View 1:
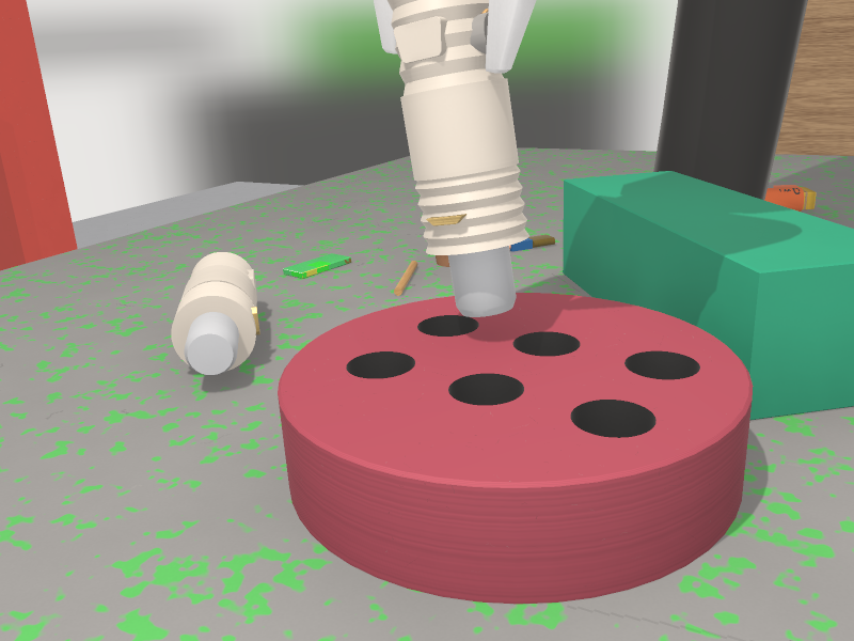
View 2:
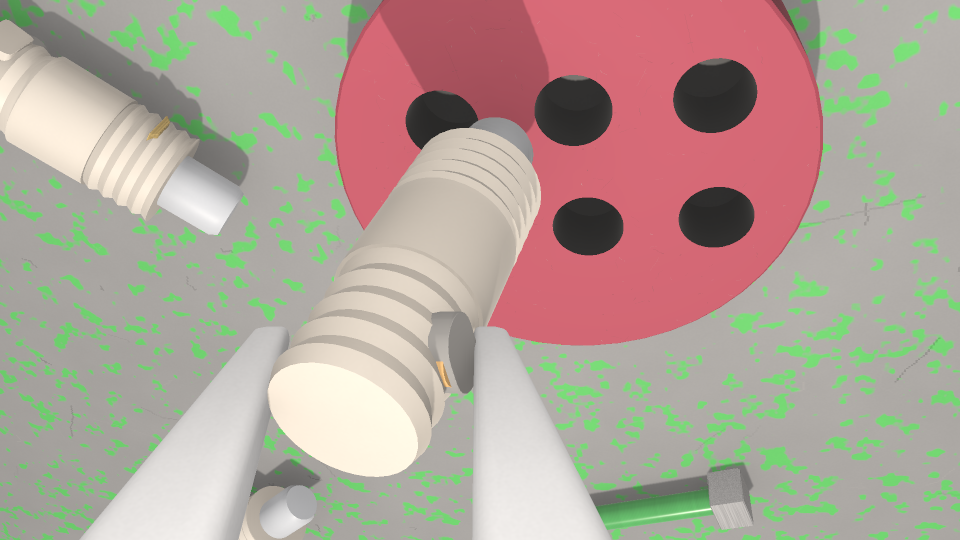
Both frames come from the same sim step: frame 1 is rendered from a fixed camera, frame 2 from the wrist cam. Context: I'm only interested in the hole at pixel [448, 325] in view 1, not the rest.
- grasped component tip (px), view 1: (487, 309)
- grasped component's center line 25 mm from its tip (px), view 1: (475, 234)
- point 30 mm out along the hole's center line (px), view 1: (444, 241)
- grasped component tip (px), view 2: (500, 145)
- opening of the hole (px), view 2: (442, 125)
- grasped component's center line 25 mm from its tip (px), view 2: (473, 193)
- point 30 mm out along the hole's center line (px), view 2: (420, 180)
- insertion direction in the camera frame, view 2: [0.14, -0.61, 0.78]
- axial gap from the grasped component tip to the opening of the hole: 9.4 mm
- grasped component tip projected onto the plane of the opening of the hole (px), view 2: (505, 129)
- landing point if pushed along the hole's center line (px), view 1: (488, 336)

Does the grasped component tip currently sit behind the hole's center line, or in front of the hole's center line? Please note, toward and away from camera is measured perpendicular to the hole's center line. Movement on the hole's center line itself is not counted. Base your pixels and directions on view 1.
in front

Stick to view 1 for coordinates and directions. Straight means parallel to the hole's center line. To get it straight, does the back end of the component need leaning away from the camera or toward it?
Toward the camera

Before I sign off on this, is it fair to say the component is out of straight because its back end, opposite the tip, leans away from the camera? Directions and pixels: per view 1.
Yes

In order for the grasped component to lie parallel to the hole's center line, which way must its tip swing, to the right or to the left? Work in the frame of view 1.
left

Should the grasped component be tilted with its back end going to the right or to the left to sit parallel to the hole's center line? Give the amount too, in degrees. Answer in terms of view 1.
7 degrees right

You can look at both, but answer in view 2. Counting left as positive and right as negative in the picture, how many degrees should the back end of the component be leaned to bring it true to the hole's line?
-8°

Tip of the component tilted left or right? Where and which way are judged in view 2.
Right

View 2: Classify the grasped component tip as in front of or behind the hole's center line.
in front

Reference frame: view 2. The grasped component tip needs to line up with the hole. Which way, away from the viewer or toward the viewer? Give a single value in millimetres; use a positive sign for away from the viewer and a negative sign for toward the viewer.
5.1
